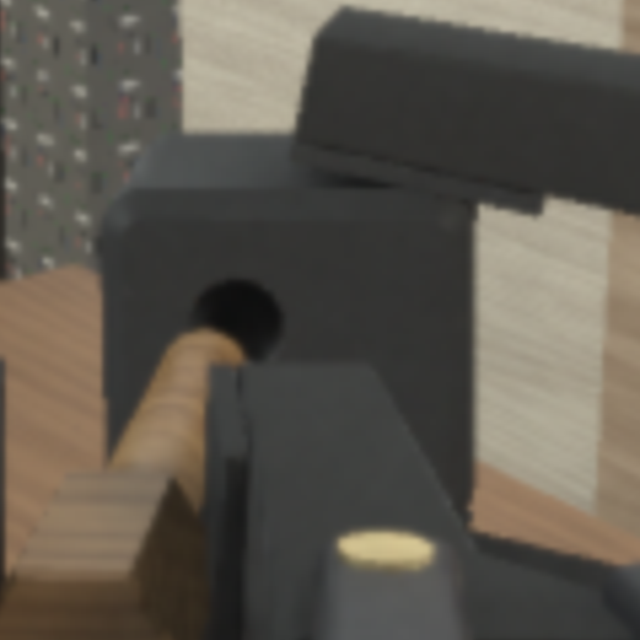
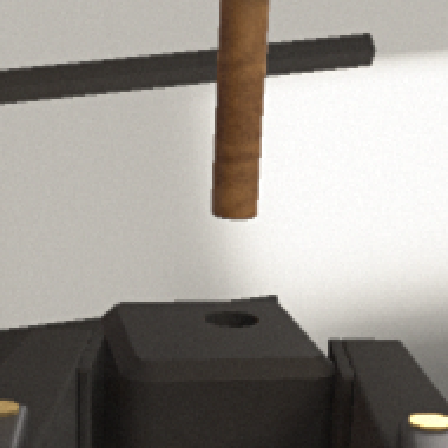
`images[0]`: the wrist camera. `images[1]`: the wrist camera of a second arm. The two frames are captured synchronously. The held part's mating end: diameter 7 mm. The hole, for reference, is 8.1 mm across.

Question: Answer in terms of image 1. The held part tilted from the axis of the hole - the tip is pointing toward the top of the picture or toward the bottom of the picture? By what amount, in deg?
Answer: 0°

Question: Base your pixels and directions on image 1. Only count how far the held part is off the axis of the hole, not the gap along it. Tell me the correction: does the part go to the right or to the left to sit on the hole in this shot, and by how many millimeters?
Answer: To the right, 1.3 millimeters

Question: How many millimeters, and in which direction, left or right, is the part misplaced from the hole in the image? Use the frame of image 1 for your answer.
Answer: 1.3 mm, left
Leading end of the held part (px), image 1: (205, 371)
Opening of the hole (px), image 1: (236, 325)
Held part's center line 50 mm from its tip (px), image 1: (118, 567)
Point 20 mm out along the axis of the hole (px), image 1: (215, 385)
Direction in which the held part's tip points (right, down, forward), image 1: [0.14, -0.24, 0.96]
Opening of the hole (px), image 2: (231, 318)
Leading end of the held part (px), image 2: (234, 216)
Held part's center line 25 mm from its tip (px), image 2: (242, 40)
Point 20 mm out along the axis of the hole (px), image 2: (238, 186)
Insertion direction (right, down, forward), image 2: [-0.05, 0.94, 0.33]
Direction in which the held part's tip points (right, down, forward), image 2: [-0.04, 0.95, 0.32]
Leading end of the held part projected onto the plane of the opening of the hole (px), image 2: (229, 316)
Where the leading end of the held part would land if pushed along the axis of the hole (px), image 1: (222, 326)
